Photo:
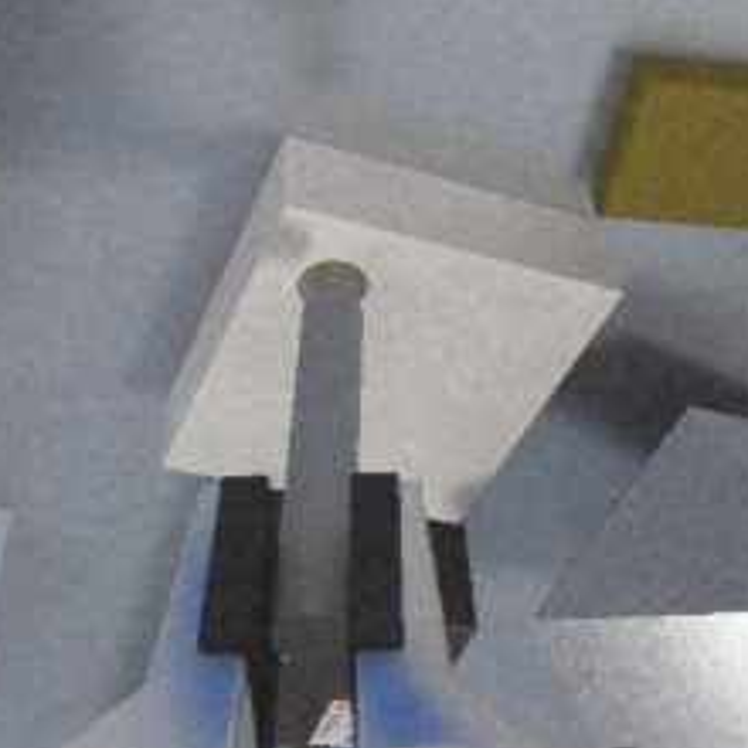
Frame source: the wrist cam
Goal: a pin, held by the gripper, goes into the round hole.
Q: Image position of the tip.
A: (332, 315)
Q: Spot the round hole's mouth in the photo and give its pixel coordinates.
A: (332, 286)
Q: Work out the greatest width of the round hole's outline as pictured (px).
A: 72
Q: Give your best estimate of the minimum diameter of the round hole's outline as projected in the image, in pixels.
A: 51
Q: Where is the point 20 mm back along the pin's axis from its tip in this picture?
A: (324, 436)
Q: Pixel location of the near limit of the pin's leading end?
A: (332, 291)
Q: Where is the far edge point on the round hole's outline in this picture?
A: (333, 311)
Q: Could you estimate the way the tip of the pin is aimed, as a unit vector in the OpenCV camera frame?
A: [0.01, -0.52, 0.85]
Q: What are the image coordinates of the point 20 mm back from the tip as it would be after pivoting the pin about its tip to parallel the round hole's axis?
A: (337, 445)
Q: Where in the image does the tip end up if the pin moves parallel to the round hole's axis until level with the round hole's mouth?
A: (330, 250)
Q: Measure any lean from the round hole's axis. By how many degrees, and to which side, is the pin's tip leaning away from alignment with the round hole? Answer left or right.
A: 4 degrees, right
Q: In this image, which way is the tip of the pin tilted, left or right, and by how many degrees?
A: Right, 4 degrees
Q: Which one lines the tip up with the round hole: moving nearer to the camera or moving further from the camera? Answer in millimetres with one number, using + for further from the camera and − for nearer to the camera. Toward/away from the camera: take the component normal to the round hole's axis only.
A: 6.7
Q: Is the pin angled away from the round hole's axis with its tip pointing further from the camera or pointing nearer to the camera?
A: further
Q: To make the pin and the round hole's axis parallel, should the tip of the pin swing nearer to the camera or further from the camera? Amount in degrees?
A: 5° nearer
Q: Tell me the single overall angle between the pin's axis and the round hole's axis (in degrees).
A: 6
